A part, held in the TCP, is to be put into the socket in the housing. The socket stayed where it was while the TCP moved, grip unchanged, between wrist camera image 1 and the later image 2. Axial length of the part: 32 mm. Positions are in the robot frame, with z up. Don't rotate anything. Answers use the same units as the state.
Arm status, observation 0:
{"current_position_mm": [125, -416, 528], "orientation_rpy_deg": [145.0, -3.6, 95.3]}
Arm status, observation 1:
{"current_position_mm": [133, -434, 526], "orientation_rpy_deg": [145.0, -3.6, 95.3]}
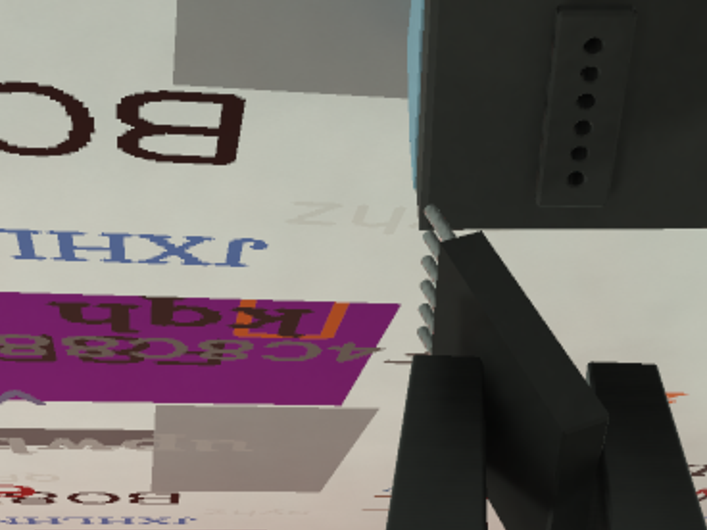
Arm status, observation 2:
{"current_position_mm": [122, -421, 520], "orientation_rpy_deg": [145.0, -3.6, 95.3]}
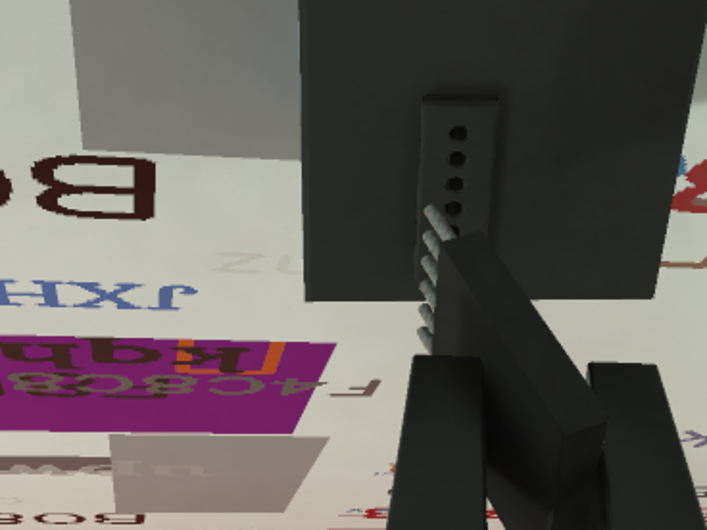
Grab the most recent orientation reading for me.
[145.0, -3.6, 95.3]
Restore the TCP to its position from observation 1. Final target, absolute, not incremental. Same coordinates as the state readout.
[133, -434, 526]
